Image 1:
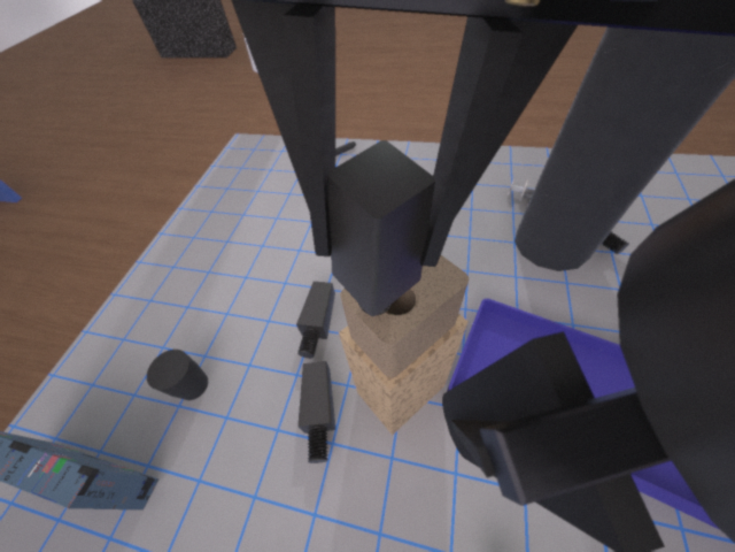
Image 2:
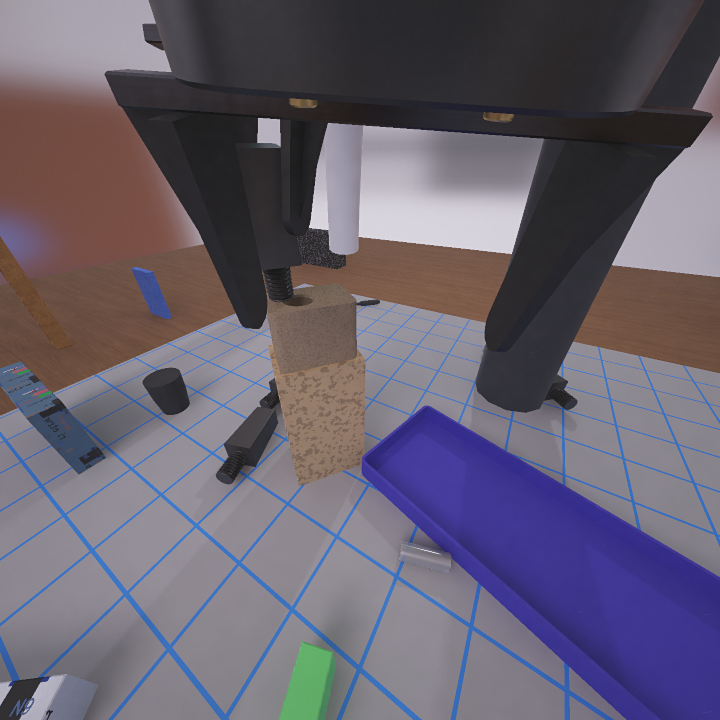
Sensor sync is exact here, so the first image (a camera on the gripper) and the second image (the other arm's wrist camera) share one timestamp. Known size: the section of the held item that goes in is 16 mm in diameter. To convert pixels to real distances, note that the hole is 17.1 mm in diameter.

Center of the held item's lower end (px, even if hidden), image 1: (374, 300)
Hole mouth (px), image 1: (397, 297)
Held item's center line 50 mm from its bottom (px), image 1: (378, 234)
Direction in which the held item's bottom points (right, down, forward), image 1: [0.02, 0.47, 0.88]
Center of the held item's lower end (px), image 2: (281, 296)
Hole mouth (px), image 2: (298, 300)
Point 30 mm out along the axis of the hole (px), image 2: (292, 249)
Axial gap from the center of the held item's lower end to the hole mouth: 2.1 mm
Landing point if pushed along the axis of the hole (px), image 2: (281, 299)
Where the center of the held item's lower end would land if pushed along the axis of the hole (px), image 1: (374, 303)

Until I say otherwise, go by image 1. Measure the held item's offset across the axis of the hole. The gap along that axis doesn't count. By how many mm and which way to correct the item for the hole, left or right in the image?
10.7 mm right

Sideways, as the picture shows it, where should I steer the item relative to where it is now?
Further right

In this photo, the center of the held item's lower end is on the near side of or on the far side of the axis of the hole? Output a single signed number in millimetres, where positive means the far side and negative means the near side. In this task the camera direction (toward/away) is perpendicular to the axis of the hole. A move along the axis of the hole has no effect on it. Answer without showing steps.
-2.4

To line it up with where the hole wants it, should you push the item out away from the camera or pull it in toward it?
Push out

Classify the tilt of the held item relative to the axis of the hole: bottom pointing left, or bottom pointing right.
Left

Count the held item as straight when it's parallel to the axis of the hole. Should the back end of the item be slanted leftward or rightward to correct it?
It should be slanted leftward.

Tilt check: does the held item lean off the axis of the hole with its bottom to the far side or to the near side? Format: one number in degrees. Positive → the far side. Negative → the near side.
7

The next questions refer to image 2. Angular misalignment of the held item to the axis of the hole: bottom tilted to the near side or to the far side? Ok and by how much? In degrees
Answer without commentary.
Far side, 8°
